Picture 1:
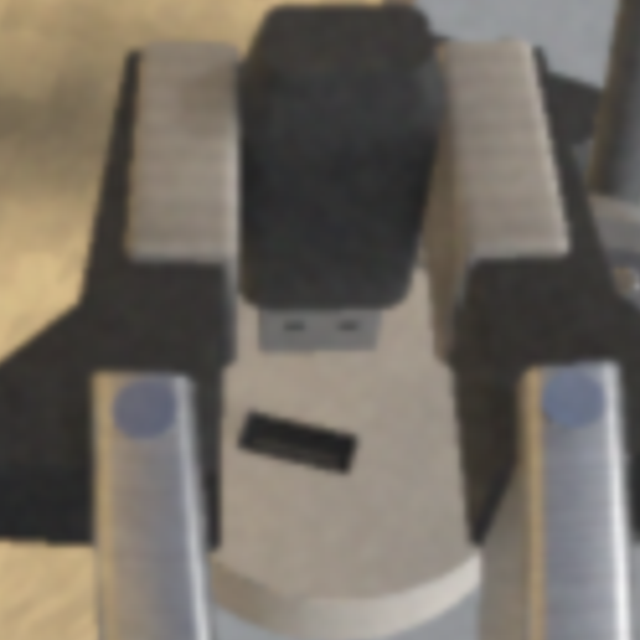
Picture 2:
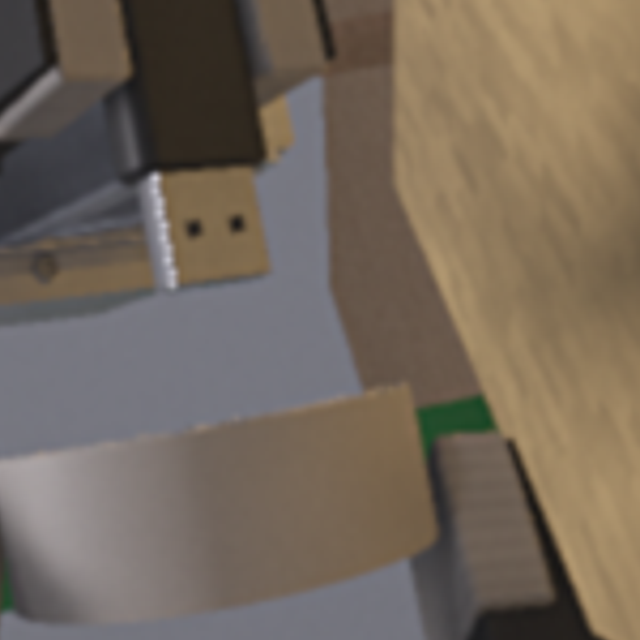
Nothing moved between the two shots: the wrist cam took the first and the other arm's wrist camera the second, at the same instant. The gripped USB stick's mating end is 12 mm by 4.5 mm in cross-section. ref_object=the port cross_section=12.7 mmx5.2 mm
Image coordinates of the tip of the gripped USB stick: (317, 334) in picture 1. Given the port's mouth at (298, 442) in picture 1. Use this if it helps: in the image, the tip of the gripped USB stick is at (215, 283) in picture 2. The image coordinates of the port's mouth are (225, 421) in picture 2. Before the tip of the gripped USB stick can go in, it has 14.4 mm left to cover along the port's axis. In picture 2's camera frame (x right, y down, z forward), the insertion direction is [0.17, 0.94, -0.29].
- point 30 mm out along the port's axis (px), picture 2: (176, 158)
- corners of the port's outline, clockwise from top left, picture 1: (247, 409), (361, 435), (349, 476), (234, 449)
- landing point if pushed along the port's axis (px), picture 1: (311, 394)
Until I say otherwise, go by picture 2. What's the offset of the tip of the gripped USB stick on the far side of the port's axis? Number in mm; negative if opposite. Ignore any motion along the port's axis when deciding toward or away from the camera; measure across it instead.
-6.1
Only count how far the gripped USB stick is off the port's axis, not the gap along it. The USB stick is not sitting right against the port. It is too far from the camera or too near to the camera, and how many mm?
Too near to the camera, by 6.1 mm.
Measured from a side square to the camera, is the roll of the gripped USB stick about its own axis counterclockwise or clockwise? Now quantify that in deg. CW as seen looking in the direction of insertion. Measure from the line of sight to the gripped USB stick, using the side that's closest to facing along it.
counterclockwise, 30°
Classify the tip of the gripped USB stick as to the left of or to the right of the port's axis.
right
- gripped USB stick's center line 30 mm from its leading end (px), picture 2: (164, 16)
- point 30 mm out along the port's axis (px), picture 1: (308, 314)
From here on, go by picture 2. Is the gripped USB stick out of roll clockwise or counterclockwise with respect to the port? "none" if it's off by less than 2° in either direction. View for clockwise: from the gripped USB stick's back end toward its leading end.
counterclockwise
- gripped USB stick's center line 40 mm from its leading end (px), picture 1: (341, 94)
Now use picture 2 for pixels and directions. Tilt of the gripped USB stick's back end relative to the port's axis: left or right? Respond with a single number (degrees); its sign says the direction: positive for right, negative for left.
0
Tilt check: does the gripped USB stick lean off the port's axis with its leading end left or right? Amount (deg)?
0°
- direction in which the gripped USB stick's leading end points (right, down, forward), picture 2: [0.17, 0.95, -0.27]
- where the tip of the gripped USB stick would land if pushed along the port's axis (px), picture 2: (241, 418)
